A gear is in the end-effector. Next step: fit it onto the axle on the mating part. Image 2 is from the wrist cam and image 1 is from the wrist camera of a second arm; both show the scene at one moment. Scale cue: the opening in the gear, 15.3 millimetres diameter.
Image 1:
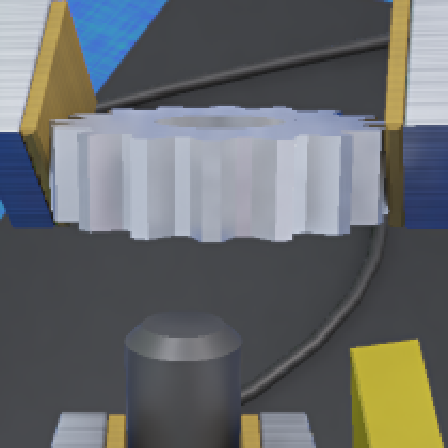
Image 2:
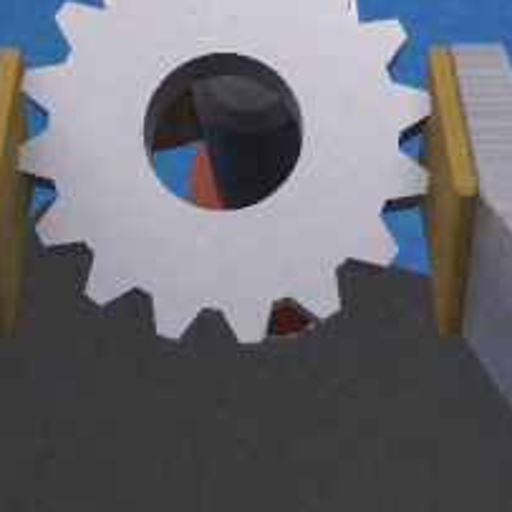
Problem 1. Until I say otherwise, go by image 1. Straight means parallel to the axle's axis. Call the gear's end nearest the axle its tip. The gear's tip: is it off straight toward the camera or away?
Toward, by 5°.
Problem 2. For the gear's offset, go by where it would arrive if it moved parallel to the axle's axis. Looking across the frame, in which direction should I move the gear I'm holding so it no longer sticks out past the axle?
To the left.
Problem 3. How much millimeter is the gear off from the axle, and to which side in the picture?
4.1 mm to the right
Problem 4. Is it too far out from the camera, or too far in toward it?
Too far out from the camera, 11.1 mm.
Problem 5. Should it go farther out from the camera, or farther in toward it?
Farther in toward the camera, 11.1 mm.
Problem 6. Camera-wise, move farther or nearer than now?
Nearer
